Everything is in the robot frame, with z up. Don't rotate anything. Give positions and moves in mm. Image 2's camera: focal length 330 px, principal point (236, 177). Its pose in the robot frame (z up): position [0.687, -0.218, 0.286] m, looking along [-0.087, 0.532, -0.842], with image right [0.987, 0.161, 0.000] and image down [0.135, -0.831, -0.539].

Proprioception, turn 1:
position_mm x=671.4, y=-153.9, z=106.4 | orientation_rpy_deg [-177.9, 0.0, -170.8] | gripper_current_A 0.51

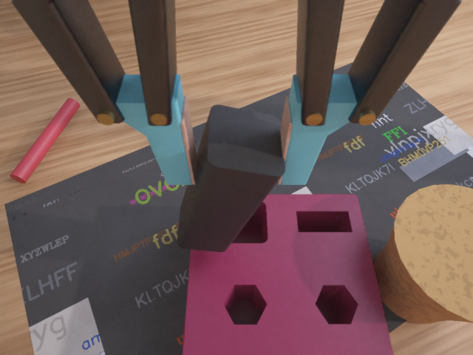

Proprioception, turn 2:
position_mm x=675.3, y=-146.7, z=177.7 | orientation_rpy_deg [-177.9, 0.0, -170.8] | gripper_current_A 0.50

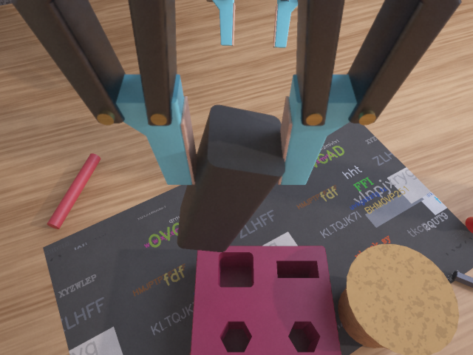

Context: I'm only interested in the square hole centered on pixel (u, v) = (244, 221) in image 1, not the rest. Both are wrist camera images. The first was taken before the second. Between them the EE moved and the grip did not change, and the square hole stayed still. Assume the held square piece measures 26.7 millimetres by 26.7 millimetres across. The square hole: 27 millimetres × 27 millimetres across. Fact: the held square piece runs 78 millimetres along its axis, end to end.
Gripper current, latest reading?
0.50 A
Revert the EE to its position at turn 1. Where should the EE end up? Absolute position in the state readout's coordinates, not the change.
x=671.4, y=-153.9, z=106.4
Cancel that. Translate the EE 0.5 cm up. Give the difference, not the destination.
x=0.0, y=0.0, z=5.0
